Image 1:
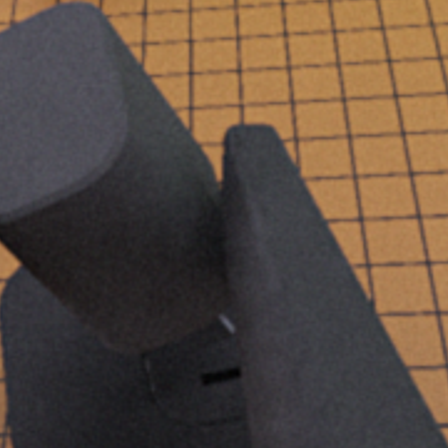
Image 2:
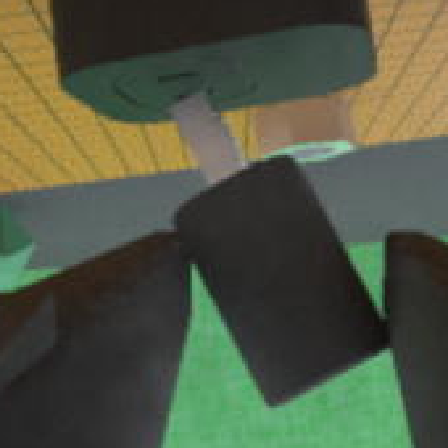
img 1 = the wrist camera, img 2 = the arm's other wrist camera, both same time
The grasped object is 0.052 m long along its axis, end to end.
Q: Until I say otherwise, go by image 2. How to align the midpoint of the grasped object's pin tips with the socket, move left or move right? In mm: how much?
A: left, 0.8 mm
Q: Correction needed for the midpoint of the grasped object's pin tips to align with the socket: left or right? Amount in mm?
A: left, 0.8 mm
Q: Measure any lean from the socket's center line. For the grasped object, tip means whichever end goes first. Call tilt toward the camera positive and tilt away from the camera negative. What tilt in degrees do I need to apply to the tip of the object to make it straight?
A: +5°
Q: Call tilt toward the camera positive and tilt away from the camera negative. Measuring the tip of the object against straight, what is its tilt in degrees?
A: -5°
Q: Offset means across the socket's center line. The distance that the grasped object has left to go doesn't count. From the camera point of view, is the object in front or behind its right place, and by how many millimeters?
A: Behind, 4.3 mm
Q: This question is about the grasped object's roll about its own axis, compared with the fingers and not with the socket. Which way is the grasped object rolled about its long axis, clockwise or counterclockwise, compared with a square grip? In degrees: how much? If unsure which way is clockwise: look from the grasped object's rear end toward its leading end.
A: counterclockwise, 9 deg
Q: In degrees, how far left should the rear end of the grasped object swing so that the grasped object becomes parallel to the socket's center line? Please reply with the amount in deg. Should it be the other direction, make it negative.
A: 19
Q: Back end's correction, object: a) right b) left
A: b
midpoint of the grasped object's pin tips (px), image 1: [206, 304]
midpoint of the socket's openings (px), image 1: [213, 339]
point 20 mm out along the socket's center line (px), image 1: [203, 256]
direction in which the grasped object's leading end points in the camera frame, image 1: [0.46, 0.61, 0.64]
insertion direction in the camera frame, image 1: [0.14, 0.73, 0.67]
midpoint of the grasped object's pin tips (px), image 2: [193, 106]
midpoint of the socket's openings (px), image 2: [186, 85]
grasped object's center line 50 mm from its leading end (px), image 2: [329, 364]
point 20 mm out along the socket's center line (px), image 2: [201, 202]
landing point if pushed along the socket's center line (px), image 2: [191, 92]
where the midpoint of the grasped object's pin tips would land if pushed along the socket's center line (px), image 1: [208, 314]
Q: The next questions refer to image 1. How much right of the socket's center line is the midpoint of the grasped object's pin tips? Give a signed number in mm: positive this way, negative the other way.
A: -0.4
